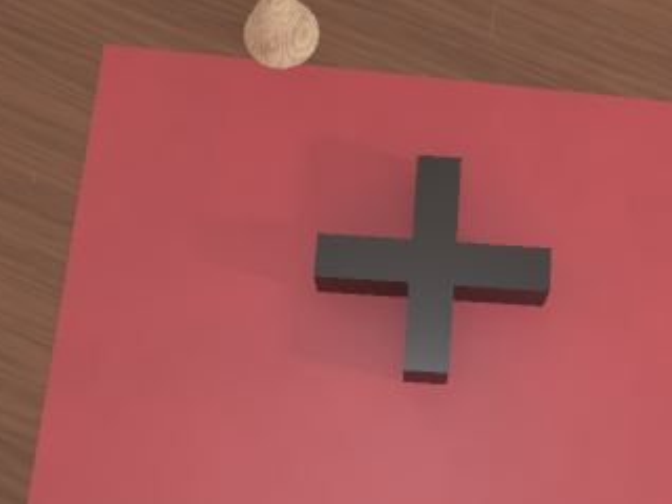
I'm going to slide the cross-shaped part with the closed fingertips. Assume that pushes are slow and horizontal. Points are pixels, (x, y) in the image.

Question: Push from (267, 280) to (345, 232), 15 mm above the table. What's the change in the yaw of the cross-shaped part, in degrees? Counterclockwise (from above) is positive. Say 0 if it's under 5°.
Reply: -14
